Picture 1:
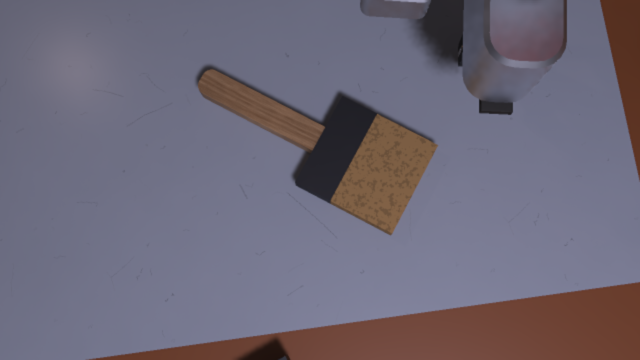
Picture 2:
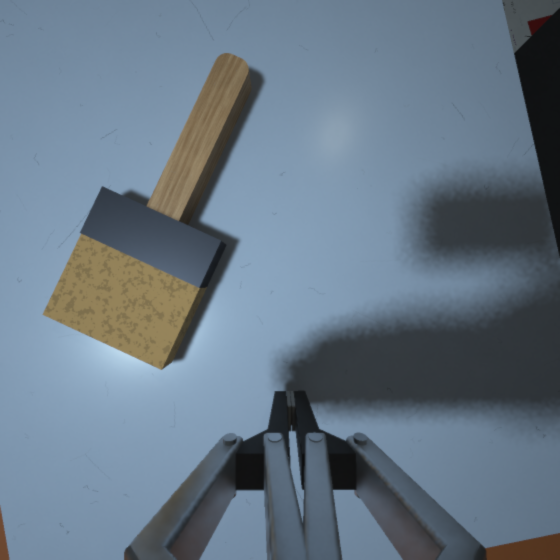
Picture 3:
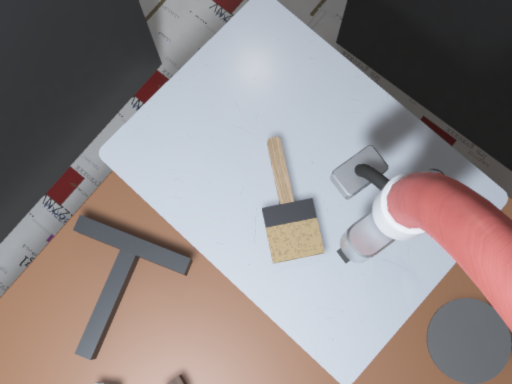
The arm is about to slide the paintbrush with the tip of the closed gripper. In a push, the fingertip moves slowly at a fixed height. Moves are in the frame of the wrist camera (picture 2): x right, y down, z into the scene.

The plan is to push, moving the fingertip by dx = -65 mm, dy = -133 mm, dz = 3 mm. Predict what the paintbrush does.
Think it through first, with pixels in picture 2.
The push goes from (290, 402) to (164, 145).
In picture 2, it goes mostly up.
The center of mass is at (159, 234).
The push's line passes right of the center of mass.
Pushing up, right of the center of mass, turns it counterclockwise.
Answer: It slides, and turns counterclockwise by about 35° (seen from above).

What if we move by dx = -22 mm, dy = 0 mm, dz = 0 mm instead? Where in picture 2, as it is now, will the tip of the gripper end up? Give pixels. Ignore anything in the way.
(247, 402)
